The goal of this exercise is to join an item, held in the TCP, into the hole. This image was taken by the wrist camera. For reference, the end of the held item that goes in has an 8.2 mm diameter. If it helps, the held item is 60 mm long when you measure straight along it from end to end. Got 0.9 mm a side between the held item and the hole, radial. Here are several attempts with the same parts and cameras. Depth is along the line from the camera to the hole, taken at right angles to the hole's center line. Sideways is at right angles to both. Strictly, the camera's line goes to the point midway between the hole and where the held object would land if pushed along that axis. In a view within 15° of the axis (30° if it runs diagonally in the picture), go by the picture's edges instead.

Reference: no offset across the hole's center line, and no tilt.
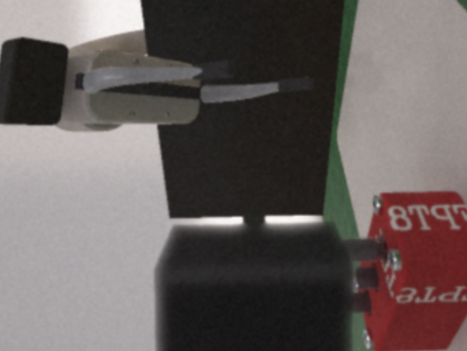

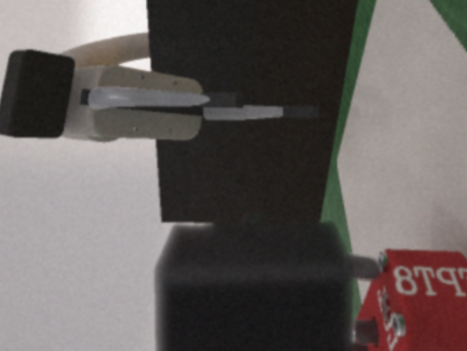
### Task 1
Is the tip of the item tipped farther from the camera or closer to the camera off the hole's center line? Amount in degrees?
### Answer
3 degrees farther
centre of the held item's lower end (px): (381, 270)
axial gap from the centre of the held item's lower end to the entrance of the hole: 2 mm

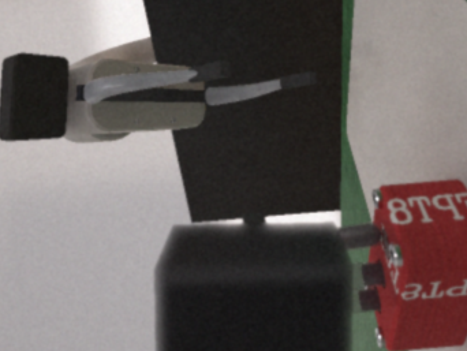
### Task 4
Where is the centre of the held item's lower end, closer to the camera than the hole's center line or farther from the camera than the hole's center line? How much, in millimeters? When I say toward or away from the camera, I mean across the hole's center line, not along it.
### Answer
1 mm farther
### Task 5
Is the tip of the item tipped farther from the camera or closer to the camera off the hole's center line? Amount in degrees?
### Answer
4 degrees closer
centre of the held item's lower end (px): (382, 232)
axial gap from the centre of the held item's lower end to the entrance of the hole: 0 mm

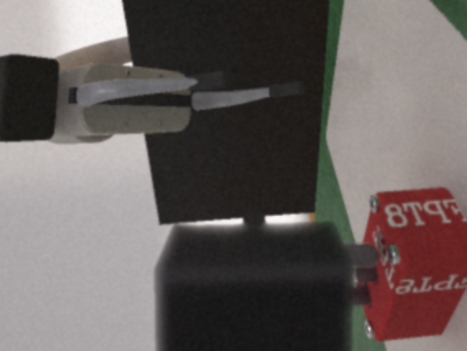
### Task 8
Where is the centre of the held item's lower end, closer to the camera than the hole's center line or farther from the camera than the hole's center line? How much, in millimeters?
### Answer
5 mm closer
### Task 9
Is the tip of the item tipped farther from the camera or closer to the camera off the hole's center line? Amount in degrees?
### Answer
6 degrees farther
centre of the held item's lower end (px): (379, 254)
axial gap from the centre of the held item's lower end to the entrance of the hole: 3 mm

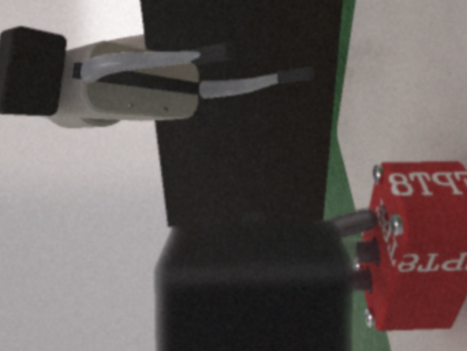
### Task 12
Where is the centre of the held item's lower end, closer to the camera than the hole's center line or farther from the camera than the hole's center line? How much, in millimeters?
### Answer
2 mm farther
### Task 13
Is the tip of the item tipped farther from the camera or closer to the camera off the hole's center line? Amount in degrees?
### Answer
7 degrees closer
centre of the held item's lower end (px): (378, 216)
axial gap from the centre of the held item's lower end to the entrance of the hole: 1 mm

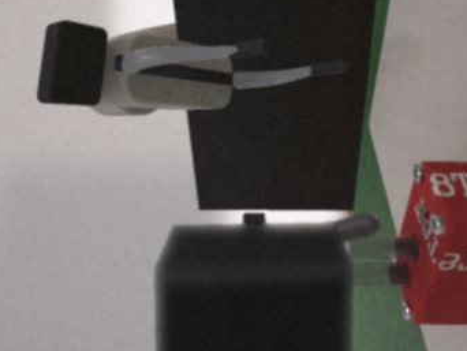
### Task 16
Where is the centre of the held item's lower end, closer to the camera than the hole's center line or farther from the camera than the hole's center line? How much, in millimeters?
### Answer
5 mm closer
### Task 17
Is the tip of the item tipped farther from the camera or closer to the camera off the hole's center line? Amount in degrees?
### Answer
10 degrees closer
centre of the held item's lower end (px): (380, 222)
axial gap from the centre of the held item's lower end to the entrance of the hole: 17 mm

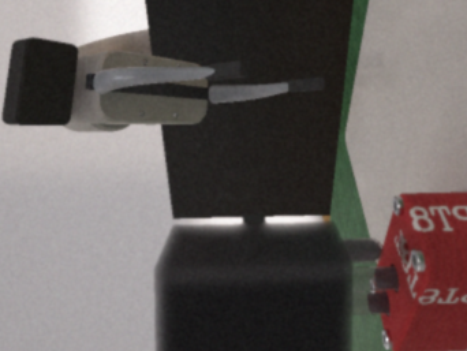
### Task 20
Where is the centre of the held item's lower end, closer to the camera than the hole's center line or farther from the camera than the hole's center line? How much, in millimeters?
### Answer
0 mm
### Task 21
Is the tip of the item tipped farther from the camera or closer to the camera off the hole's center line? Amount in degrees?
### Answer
0 degrees
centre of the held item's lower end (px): (383, 249)
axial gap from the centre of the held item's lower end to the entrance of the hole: 8 mm

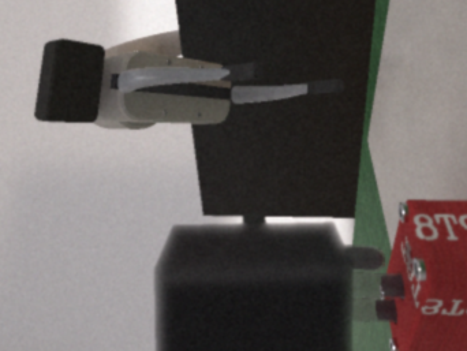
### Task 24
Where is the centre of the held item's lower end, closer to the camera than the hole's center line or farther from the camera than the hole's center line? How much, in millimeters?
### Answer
1 mm closer
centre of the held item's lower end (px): (384, 259)
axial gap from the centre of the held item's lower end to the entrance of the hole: 9 mm
